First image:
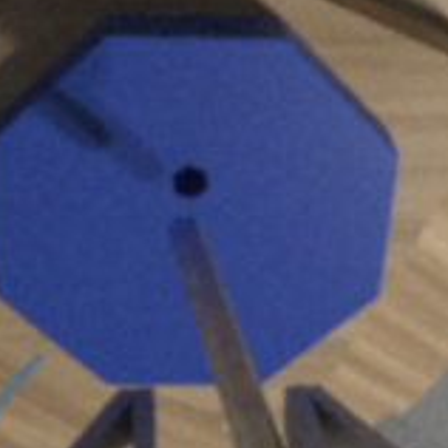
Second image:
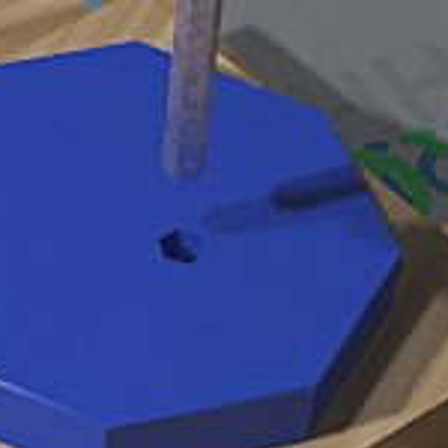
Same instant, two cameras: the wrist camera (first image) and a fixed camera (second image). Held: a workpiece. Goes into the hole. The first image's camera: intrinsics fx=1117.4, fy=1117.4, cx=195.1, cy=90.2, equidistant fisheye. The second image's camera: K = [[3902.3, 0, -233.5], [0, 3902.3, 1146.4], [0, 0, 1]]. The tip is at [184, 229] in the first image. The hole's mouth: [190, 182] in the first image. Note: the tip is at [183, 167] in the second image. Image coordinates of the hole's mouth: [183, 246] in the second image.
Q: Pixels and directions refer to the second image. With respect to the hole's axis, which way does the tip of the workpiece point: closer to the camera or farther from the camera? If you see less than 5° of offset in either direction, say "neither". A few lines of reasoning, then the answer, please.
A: Tip at [183, 167]
20 mm back along its center line: [196, 39]
If it were straight, that would be at [206, 22]
The difference has a component of 16.3 px closer to the camera
At about 6.22 px/mm, that's 16.3 / 6.22 = 2.6 mm
Its back end leans asin(2.6 / 20) = 7° that way, so its tip points farther from the camera
Answer: Farther

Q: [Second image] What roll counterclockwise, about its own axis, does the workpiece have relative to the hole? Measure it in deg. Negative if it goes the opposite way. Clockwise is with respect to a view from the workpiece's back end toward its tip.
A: +24

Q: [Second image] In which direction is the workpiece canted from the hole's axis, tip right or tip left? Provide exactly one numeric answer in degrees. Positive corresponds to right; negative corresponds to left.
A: +2

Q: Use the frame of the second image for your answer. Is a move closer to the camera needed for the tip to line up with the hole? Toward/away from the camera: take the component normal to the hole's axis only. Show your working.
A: The second image: tip at [183, 167], hole at [183, 246]
The first image: tip at [184, 229], hole at [190, 182]
Let g be the gap along the axis, d the offset away from the second image's camera, and s the offset to the right in the second image
s ≈ -1.4 mm
In the second image it looks 8.4 mm out along the axis: 0.74 g + 0.67 d = 8.4
In the first image it looks -1.2 mm across the axis (right is positive): -0.98 d - 0.22 s = -1.2
Solving: g = 10.0 mm, d = 1.5 mm
Answer: Yes

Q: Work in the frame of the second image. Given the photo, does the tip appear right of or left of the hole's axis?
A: Left

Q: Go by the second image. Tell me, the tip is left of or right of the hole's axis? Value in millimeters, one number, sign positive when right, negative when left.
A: -1.4
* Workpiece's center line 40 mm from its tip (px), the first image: [250, 420]
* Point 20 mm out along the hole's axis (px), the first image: [195, 257]
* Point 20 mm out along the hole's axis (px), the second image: [206, 107]
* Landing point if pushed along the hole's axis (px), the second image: [172, 235]
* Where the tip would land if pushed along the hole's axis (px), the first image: [182, 193]
